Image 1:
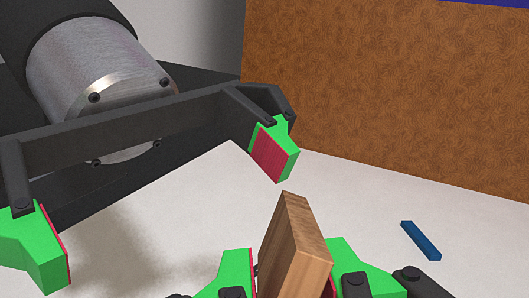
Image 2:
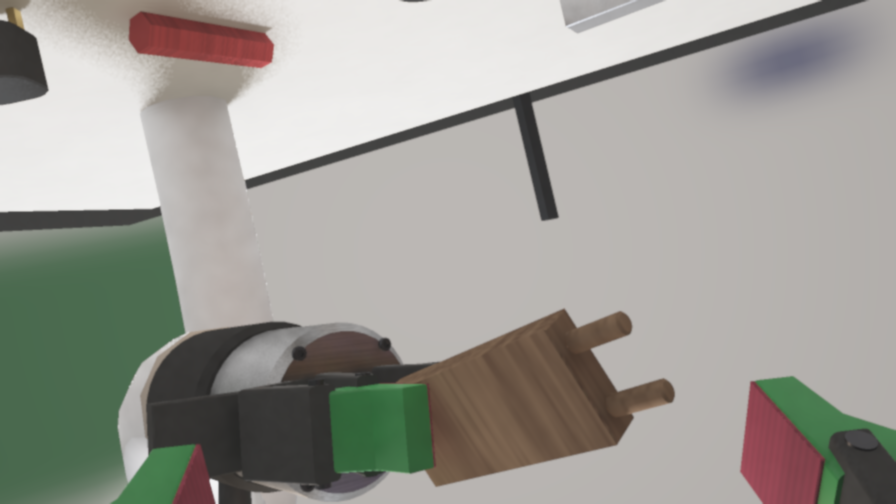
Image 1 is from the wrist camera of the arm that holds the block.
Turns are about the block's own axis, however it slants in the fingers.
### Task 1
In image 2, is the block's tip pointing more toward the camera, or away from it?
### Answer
toward

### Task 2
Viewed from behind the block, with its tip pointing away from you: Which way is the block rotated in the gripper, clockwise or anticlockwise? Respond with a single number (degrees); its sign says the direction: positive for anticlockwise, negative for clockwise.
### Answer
-26
